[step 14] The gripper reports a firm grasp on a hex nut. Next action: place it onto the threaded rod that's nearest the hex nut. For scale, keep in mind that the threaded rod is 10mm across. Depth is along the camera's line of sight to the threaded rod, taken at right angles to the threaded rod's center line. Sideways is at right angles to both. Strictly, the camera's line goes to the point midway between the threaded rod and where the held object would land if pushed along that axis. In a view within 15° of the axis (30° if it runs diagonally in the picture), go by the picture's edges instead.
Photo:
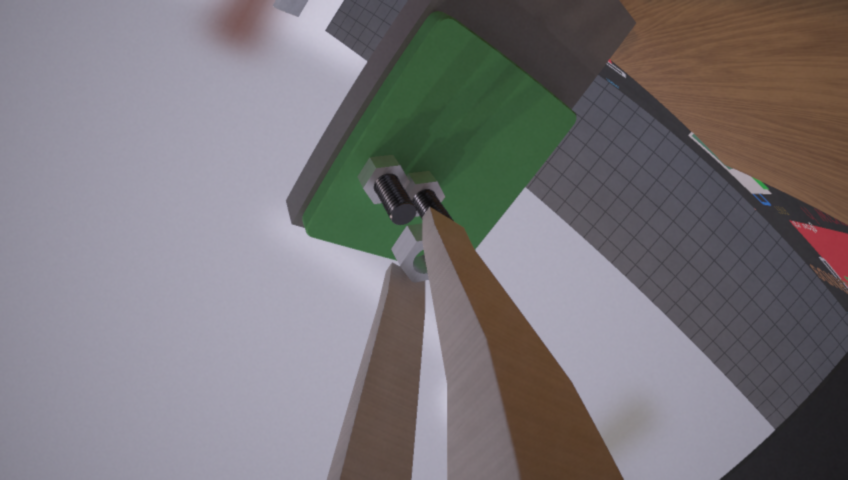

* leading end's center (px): (419, 243)
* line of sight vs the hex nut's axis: 43°
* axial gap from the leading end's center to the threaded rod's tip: 17.4 mm
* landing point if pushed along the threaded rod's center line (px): (400, 211)
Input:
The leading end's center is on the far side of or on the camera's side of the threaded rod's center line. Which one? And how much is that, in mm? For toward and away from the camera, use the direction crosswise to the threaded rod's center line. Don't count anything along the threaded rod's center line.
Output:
2.1 mm to the camera's side
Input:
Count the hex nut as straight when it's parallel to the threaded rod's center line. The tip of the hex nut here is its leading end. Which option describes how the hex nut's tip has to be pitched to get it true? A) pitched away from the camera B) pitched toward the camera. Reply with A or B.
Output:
B
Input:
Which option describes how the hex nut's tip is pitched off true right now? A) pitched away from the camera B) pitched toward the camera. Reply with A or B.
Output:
A
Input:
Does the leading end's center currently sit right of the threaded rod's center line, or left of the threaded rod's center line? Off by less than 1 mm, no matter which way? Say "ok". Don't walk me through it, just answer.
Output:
ok
